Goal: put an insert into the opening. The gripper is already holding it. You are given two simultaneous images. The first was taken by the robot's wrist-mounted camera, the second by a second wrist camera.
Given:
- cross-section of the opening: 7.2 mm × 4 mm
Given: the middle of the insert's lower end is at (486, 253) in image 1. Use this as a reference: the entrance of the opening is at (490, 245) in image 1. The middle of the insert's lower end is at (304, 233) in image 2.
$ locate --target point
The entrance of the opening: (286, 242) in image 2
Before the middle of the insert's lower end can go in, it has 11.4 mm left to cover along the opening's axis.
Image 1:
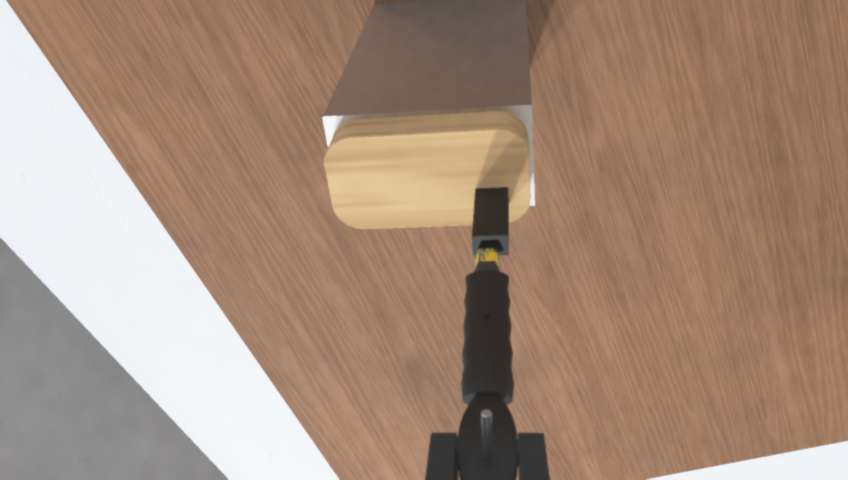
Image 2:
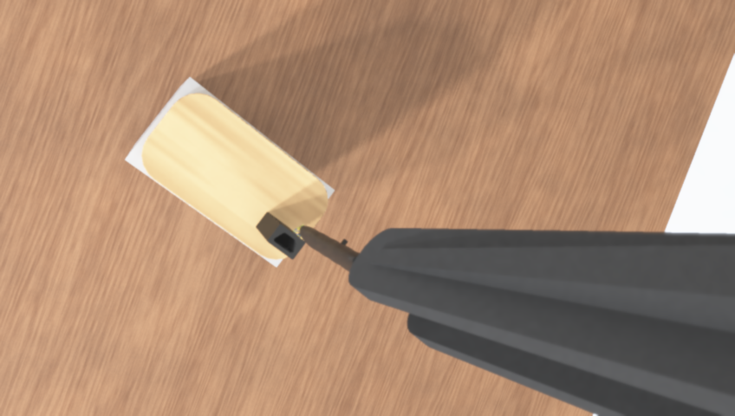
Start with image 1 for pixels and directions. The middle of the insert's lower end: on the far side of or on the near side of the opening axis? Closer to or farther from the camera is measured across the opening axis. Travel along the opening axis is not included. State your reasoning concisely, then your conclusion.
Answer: Image 1: tip at (486, 253), opening at (490, 245)
Image 2: tip at (304, 233), opening at (286, 242)
Let g be the gap along the axis, d the offset away from image 1's camera, and s the offset to the right in image 1
s ≈ -0.8 mm
In image 1 it looks 2.0 mm out along the axis: 0.56 g + 0.83 d = 2.0
In image 2 it looks 5.3 mm across the axis (right is positive): -1.0 d + 0.08 s = 5.3
Solving: g = 11.5 mm, d = -5.4 mm
=> near side
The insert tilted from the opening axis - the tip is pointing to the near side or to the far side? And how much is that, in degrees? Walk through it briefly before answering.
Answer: If it were straight, the insert would be seen about 35° from end-on
It's seen about 32° from end-on
Its rear end leans 35 - 32 = 3° to the near side, so its tip points to the far side
=> 3 degrees to the far side
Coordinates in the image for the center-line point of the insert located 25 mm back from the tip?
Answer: (487, 312)
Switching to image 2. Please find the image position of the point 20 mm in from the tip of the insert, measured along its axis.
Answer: (324, 245)
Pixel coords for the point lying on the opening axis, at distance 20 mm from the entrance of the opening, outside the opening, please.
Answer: (299, 256)
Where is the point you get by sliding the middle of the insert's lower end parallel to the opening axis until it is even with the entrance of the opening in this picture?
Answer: (296, 226)
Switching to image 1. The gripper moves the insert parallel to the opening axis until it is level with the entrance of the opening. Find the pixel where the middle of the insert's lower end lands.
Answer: (487, 229)
